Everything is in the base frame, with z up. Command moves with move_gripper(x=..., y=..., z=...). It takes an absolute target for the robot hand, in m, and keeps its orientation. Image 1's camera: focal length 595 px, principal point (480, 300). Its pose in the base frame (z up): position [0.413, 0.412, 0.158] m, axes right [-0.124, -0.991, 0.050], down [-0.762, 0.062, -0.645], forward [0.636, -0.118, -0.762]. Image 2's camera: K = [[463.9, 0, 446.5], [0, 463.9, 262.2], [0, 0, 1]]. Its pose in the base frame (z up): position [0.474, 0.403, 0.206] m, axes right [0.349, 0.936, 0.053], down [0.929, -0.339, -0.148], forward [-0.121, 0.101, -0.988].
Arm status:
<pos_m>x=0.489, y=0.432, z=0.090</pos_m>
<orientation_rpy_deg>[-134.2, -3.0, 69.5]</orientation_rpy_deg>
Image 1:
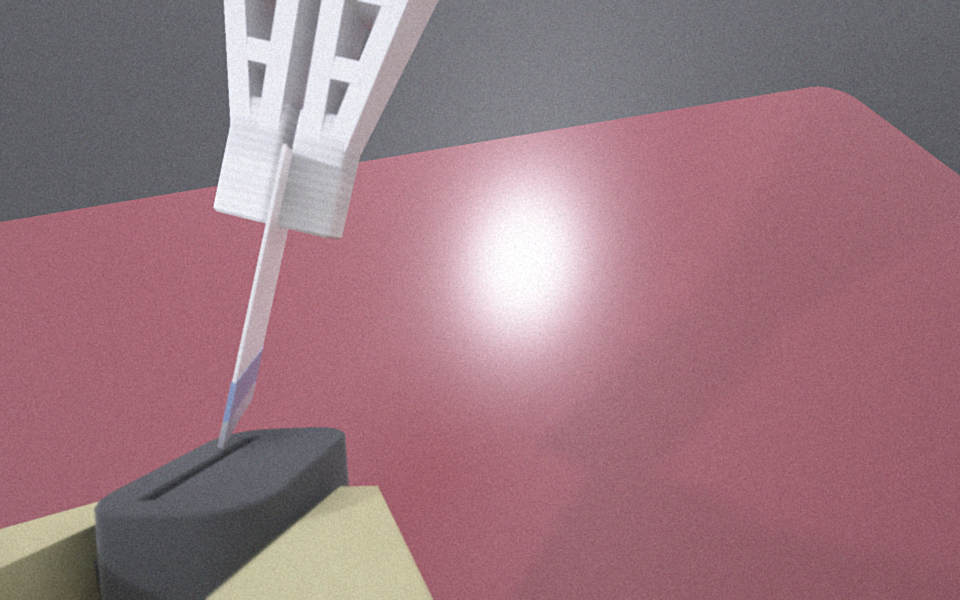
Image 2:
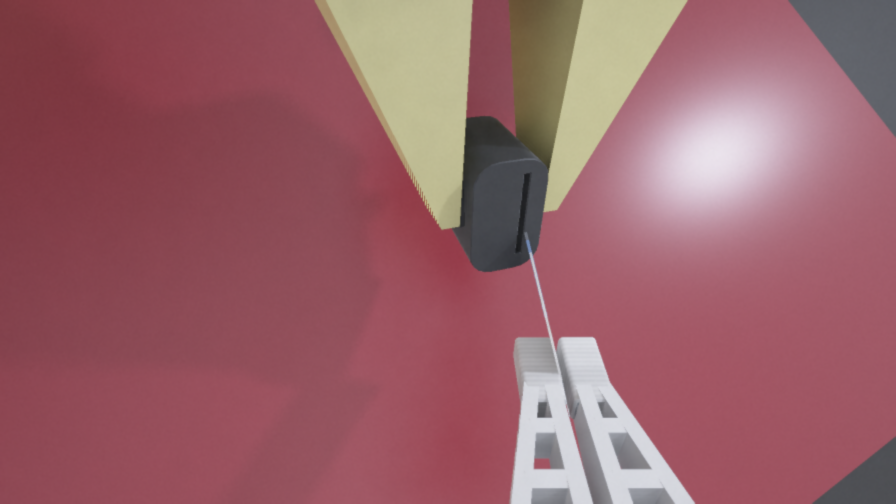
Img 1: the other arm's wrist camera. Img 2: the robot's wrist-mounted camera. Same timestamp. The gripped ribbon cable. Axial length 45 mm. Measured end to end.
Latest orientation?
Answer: [-134.2, -3.0, 69.5]
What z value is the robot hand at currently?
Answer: 0.090
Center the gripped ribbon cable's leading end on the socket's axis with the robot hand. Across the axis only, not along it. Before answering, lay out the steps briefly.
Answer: Now at x=0.489, y=0.432, z=0.090
Move by x=-0.012, y=-0.001, z=0.014
x: 0.489 - 0.012 = 0.477
y: 0.432 - 0.001 = 0.431
z: 0.090 + 0.014 = 0.104
Final answer: move_gripper(x=0.477, y=0.431, z=0.104)
